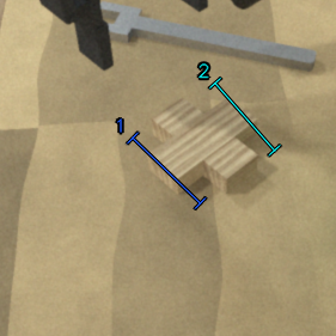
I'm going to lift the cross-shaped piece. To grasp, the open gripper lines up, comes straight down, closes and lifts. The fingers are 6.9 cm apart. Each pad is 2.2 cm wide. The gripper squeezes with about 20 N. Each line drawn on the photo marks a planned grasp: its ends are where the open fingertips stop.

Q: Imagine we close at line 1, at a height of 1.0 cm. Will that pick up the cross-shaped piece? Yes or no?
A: Yes
